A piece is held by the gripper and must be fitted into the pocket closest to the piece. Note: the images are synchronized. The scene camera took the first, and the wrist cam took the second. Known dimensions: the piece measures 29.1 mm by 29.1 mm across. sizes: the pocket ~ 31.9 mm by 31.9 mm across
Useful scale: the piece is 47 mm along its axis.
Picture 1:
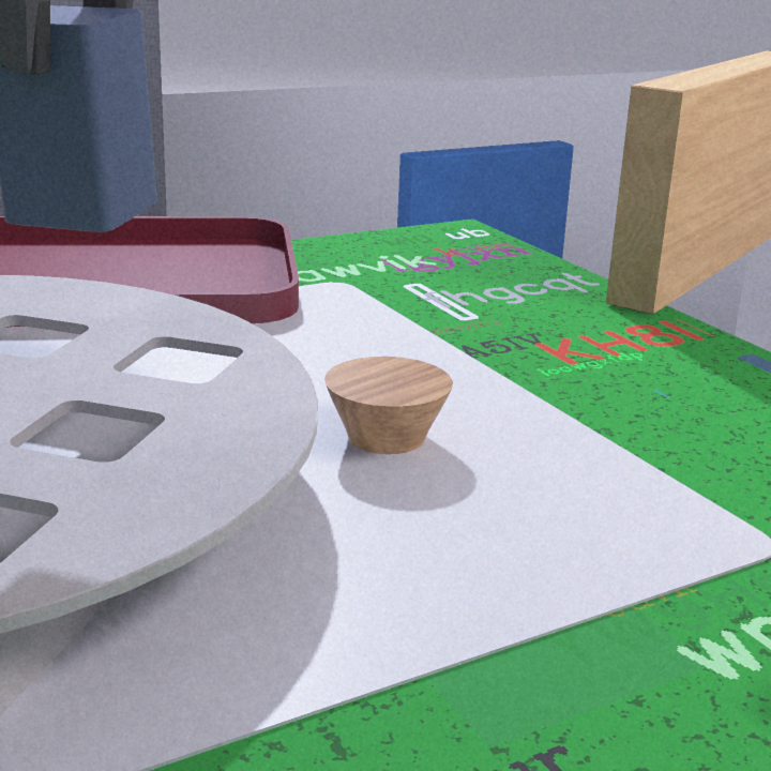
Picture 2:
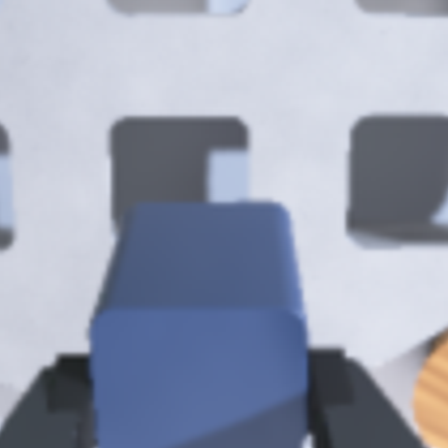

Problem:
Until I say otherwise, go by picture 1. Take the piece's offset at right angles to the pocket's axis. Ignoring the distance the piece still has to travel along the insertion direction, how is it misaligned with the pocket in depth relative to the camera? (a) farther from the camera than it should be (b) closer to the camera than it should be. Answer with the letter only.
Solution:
a
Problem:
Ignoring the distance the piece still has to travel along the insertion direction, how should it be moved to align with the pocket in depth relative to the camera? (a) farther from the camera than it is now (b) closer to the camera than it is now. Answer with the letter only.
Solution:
b
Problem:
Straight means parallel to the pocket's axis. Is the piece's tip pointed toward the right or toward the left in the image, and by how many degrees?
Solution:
Toward the right, 2°
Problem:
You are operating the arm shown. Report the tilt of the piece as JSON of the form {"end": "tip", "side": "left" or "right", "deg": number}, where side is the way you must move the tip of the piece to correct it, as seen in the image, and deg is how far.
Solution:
{"end": "tip", "side": "left", "deg": 2}
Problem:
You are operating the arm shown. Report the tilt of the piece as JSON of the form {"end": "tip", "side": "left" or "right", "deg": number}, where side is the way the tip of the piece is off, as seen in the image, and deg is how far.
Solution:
{"end": "tip", "side": "right", "deg": 2}
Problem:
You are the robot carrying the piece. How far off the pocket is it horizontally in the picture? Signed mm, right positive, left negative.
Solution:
+2 mm
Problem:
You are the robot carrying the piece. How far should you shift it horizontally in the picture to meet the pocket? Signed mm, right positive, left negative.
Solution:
-2 mm
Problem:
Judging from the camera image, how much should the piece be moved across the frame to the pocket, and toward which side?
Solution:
2 mm toward the left
